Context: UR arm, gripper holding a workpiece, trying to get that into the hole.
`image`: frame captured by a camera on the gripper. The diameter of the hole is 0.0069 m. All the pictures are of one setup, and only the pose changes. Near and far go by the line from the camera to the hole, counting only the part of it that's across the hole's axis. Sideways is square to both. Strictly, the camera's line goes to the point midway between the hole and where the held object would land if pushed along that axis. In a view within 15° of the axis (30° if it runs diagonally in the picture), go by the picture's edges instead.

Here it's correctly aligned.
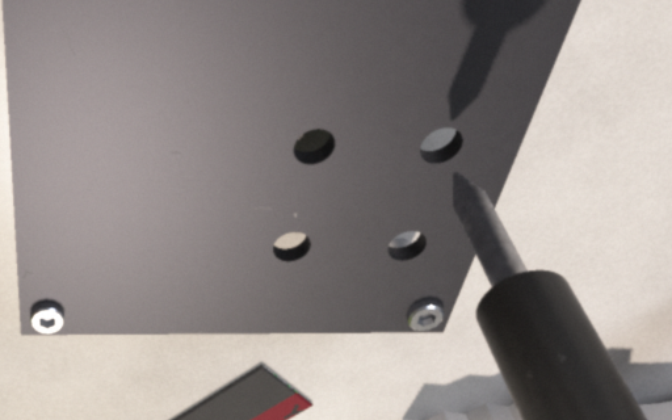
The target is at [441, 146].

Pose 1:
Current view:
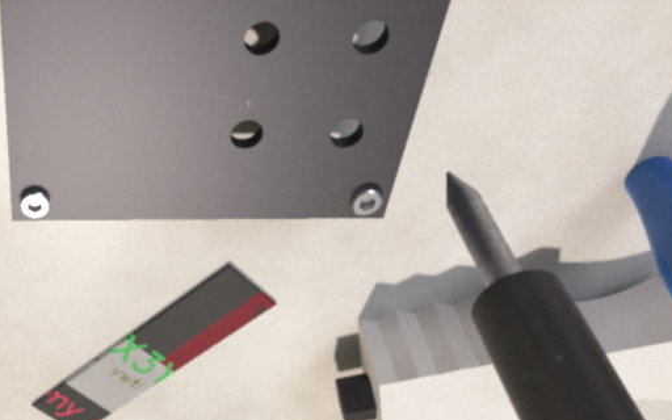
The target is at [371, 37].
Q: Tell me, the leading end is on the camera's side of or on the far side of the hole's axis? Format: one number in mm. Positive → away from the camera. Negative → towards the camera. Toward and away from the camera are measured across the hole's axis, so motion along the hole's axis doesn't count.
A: 1.3
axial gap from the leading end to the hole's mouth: 45.2 mm

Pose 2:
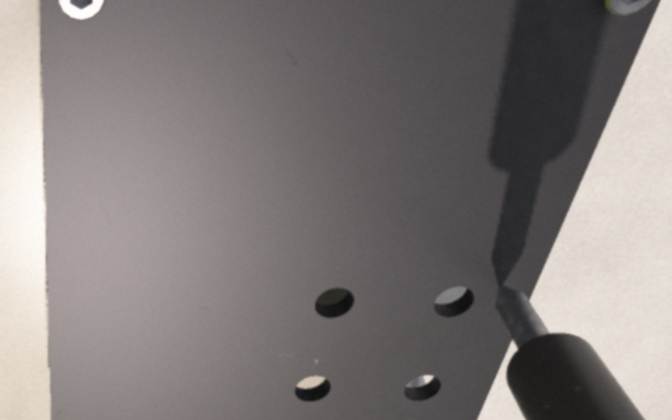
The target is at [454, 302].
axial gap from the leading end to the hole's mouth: 0.3 mm
